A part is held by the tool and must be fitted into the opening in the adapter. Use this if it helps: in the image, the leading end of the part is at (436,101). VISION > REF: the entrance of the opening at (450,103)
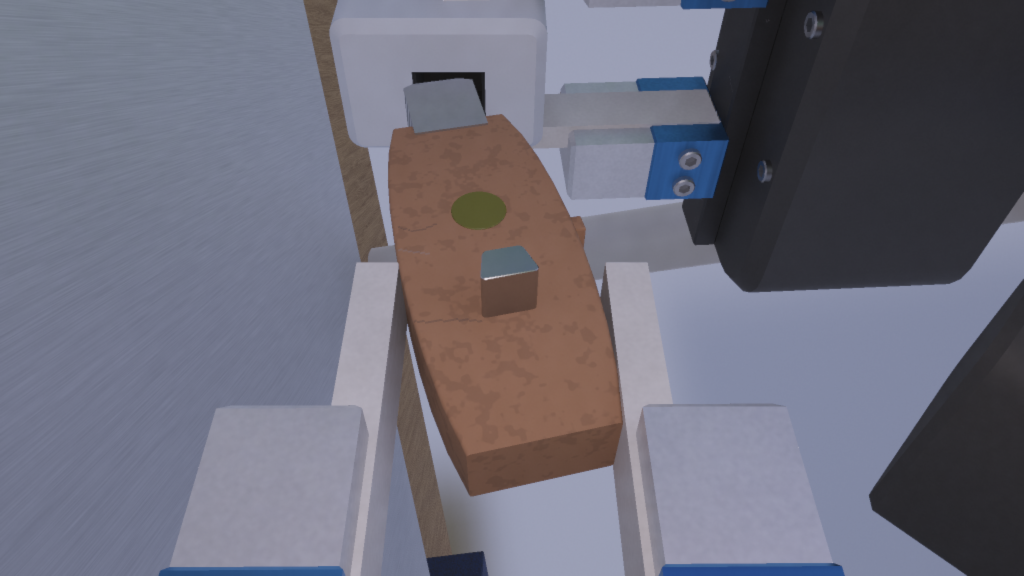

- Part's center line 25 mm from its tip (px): (462,186)
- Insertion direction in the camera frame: [-0.01, -0.75, 0.66]
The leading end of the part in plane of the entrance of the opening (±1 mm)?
No
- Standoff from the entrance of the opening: 8 mm
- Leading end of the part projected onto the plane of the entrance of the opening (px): (439,75)
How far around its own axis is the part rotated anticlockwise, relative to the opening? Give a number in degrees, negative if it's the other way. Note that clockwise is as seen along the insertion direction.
0
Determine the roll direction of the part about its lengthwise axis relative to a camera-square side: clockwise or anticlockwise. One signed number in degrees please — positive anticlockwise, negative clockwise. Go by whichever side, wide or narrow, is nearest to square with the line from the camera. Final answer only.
-10
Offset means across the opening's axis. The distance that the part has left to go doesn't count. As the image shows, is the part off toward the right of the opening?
No
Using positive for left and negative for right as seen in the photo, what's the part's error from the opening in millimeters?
+3 mm
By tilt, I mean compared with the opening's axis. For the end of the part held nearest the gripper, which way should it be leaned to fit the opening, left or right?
left
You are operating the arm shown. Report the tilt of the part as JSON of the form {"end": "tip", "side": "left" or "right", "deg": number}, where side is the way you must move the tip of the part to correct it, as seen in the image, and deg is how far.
{"end": "tip", "side": "right", "deg": 13}
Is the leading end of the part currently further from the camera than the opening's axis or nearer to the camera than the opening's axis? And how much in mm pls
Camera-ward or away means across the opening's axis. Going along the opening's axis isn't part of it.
6 mm nearer
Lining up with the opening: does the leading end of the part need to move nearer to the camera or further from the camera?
Further
